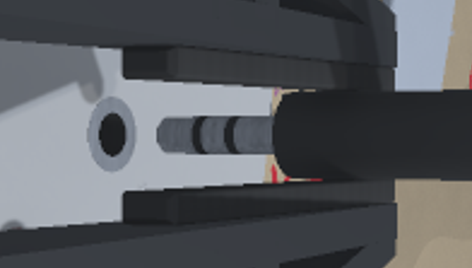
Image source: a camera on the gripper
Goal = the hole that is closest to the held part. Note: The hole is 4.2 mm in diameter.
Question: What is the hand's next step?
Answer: It's lined up and straight, so push it straight in.
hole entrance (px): (112, 134)
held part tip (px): (163, 135)
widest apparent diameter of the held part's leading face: 26 px
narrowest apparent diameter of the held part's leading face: 15 px
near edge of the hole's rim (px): (98, 134)
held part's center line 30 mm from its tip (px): (456, 135)
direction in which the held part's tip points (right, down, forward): [-0.94, 0.00, 0.34]
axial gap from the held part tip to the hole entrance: 6.2 mm
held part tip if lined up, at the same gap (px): (166, 135)
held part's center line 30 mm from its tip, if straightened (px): (454, 137)
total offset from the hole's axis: 0.5 mm
